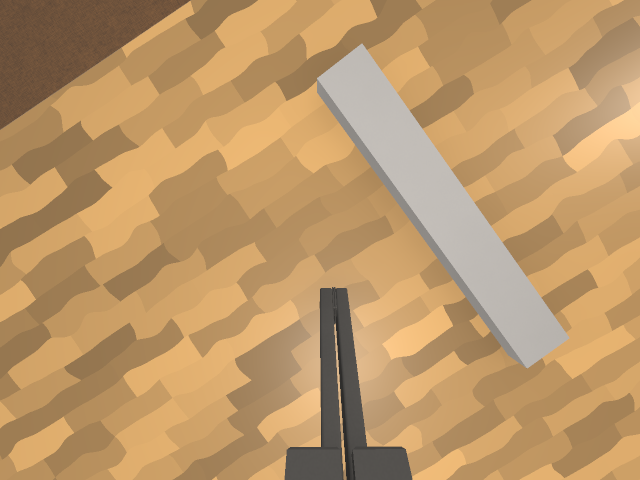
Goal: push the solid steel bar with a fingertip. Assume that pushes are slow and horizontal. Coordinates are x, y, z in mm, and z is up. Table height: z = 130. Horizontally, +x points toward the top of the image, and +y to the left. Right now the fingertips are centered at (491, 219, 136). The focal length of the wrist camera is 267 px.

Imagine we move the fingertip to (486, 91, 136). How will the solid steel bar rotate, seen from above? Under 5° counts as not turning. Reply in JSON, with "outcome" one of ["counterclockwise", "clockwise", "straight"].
{"outcome": "counterclockwise"}
